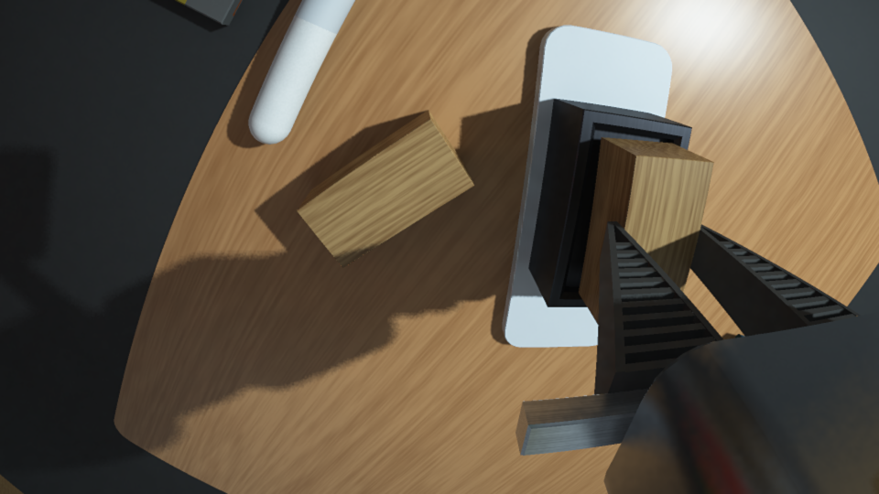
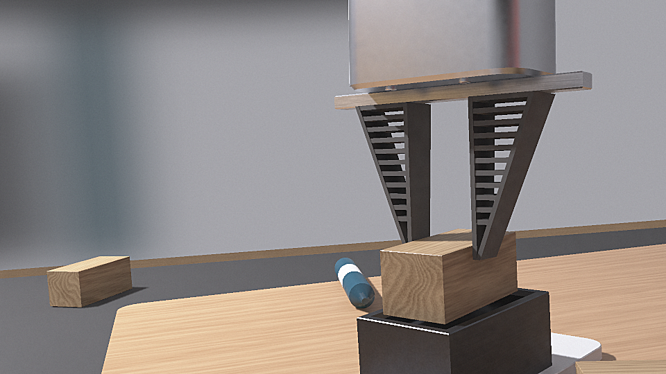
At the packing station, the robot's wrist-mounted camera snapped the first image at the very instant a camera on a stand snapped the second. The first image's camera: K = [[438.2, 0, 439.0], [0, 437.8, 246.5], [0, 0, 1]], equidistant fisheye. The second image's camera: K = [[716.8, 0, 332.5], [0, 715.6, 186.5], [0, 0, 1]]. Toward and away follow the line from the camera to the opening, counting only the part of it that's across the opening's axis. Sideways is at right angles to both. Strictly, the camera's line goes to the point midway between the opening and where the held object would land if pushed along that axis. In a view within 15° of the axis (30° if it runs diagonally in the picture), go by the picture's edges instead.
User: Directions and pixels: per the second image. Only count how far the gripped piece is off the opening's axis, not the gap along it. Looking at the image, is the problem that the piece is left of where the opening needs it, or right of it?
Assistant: It's left of it.
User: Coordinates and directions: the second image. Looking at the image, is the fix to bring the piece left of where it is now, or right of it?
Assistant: The fix is to bring it right.
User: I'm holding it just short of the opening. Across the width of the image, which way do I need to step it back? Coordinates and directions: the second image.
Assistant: To the right.
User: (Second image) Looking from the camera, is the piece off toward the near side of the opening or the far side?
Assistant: Far side
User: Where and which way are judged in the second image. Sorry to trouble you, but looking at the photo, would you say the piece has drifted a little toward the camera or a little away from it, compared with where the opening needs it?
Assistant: away
